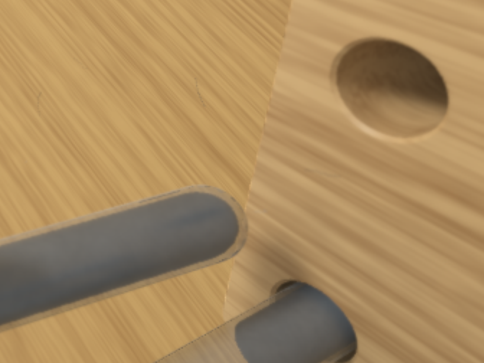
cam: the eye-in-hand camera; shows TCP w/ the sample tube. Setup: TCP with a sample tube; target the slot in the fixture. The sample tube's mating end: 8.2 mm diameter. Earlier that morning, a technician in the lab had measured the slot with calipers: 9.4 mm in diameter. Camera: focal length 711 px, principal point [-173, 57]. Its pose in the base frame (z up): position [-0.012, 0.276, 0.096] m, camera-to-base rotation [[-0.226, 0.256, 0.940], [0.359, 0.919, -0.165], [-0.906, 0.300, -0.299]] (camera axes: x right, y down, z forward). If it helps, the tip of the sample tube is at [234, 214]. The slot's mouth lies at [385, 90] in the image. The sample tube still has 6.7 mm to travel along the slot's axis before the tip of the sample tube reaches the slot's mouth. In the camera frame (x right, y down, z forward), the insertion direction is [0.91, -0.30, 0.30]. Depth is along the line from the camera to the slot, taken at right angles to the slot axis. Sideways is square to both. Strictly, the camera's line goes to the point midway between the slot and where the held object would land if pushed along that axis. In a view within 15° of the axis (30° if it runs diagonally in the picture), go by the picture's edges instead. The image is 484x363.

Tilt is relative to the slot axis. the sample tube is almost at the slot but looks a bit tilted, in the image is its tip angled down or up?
its tip is angled down.

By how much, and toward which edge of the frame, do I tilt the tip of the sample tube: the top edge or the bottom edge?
8° toward the top edge

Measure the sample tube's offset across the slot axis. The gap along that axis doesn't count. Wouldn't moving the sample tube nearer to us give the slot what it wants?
Yes

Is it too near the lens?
No

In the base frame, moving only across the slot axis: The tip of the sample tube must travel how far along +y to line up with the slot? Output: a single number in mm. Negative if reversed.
-8

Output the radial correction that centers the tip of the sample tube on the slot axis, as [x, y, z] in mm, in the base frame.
[-16.5, -8.4, 0.0]

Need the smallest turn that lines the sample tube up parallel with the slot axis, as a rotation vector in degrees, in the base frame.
[-7, -2, 0]

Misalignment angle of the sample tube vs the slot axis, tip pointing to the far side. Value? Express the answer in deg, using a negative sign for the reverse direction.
0
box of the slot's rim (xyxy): [333, 41, 445, 139]
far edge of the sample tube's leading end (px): [223, 219]
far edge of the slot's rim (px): [346, 111]
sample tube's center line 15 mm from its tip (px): [115, 250]
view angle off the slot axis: 38 degrees
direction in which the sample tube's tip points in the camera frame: [0.95, -0.19, 0.25]
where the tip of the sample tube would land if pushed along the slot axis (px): [279, 192]
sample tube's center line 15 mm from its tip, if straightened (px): [125, 268]
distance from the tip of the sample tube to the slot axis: 18 mm
